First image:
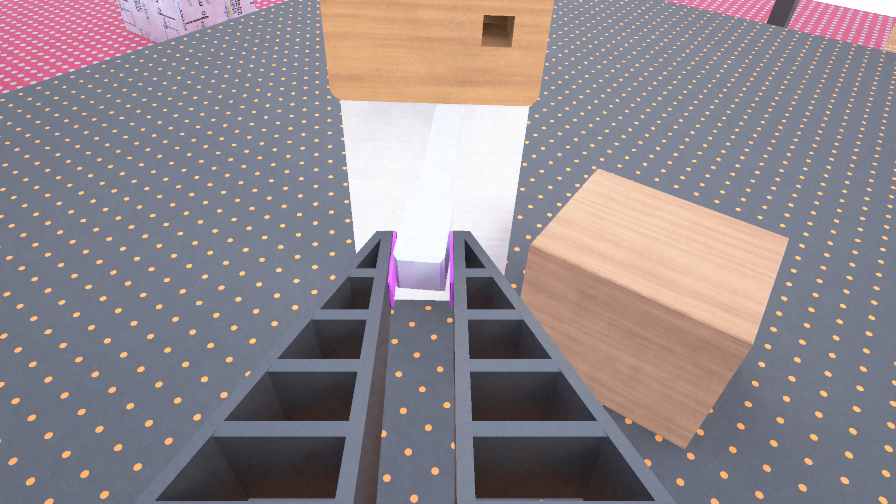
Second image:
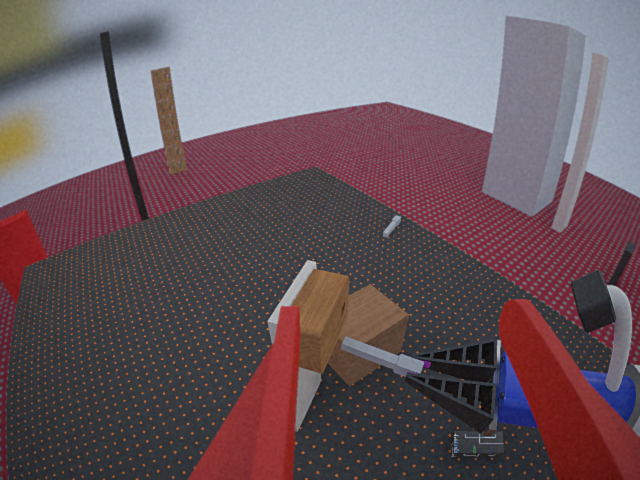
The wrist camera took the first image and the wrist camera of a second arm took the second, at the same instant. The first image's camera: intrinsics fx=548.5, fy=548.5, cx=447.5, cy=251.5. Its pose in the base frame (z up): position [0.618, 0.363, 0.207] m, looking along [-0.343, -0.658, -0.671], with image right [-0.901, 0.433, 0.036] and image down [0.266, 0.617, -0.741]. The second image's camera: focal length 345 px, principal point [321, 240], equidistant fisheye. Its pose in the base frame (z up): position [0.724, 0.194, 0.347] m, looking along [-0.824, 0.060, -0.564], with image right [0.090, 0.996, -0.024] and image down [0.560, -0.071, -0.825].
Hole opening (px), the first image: [497, 31]
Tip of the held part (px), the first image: [450, 117]
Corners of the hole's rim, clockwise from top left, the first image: [483, 14], [515, 16], [511, 47], [481, 46]
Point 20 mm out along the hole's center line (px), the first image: [503, 59]
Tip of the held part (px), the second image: [343, 342]
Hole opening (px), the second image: [343, 309]
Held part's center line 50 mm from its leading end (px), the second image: [400, 364]
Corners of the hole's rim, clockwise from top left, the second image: [344, 301], [344, 309], [341, 317], [341, 309]
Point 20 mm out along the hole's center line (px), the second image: [367, 315]
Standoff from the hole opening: 5 mm
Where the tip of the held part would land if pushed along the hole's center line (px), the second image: [337, 341]
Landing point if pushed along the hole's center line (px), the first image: [449, 109]
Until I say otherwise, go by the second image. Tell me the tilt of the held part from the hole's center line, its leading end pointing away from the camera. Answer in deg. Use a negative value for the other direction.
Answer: 1
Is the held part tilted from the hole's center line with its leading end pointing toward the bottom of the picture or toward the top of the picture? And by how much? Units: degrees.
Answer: Up, 7 degrees
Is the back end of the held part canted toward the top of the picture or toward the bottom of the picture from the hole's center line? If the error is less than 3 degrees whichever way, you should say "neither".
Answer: Down
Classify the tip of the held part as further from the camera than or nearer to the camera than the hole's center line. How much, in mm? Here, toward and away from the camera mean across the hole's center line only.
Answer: Further, 11 mm
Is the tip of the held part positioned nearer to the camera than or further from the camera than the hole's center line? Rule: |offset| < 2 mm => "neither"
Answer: Further
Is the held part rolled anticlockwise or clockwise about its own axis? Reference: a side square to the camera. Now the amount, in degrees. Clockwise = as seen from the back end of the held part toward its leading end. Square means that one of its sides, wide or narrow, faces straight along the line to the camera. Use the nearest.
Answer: Can't tell exactly from this view: somewhere between 68 degrees clockwise and 21 degrees clockwise. I'd look again from closer, or from another side.
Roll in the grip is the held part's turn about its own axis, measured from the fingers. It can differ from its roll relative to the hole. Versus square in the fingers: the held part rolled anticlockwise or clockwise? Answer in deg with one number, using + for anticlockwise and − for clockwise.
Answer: 0
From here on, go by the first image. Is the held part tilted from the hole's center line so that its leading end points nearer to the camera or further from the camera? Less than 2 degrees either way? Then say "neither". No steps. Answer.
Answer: Nearer
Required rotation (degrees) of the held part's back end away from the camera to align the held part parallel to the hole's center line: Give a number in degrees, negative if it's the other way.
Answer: -3
